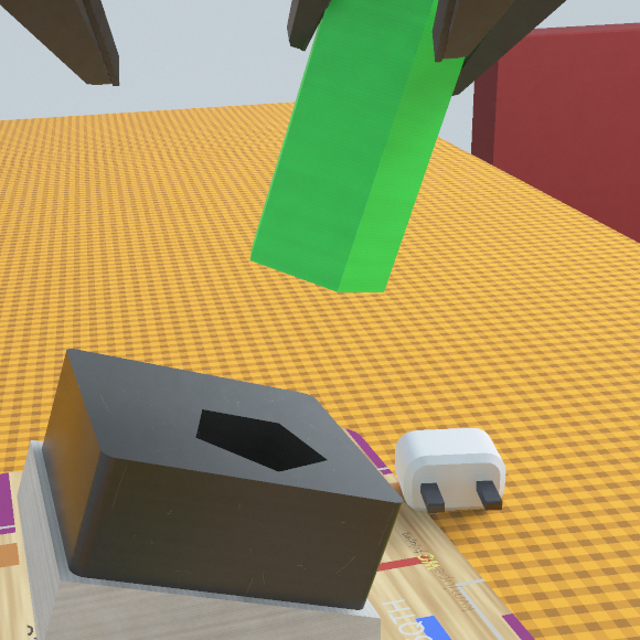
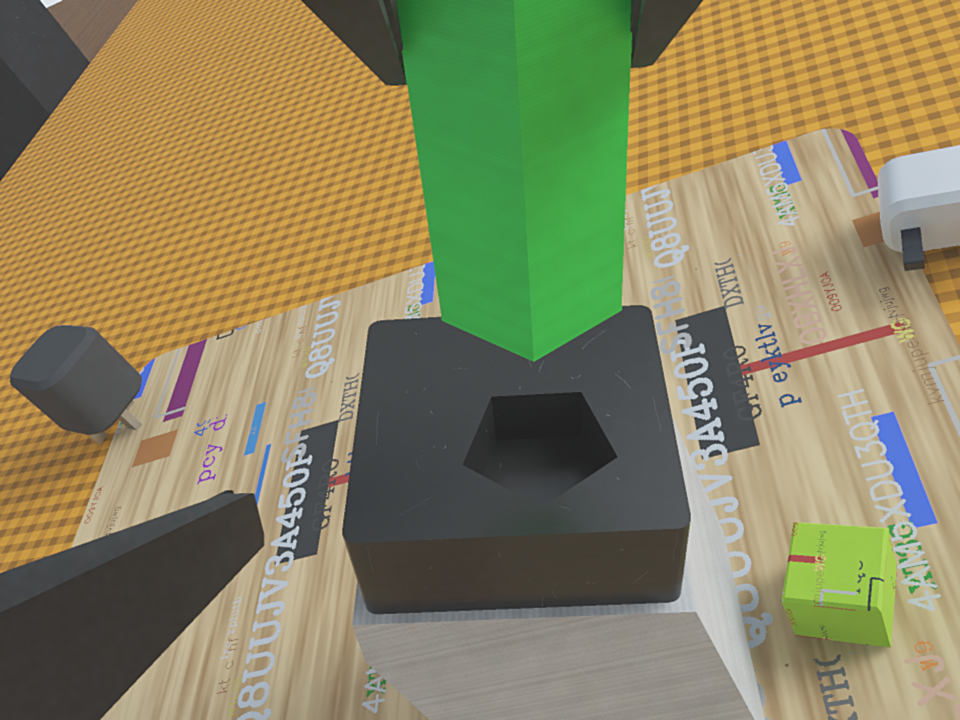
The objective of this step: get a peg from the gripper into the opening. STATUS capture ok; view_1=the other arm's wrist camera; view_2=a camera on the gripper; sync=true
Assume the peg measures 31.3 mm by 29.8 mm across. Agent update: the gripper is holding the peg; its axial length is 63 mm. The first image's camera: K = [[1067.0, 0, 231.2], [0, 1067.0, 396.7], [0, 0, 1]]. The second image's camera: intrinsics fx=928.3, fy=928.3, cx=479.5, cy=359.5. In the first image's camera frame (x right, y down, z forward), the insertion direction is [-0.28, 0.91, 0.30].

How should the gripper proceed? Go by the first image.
It's lined up and straight, so slide it straight in.
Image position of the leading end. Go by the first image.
(310, 270)
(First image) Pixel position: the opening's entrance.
(256, 439)
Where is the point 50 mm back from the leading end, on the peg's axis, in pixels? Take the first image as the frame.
(386, 33)
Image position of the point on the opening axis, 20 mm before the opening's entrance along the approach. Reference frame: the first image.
(283, 357)
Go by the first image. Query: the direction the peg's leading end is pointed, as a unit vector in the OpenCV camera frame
[-0.28, 0.91, 0.30]
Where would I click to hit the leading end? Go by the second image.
(530, 296)
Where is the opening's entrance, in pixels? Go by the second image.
(538, 441)
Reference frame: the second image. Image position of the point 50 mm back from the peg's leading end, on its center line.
(515, 27)
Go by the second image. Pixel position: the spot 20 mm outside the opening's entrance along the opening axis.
(534, 375)
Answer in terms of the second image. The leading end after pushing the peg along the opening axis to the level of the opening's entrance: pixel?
(538, 441)
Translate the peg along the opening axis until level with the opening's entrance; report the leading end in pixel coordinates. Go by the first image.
(256, 439)
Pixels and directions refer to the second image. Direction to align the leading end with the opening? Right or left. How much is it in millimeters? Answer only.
0 mm
